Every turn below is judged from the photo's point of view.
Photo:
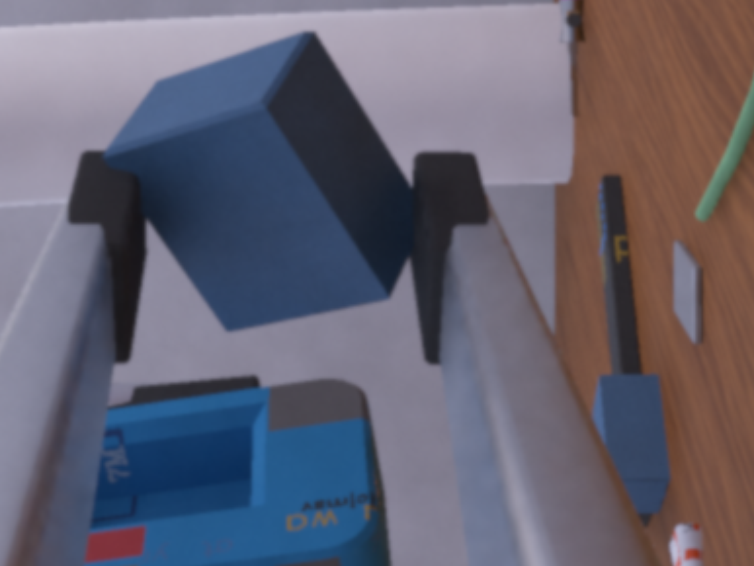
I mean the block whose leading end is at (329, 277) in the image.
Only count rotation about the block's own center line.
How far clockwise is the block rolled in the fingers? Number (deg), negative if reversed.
25
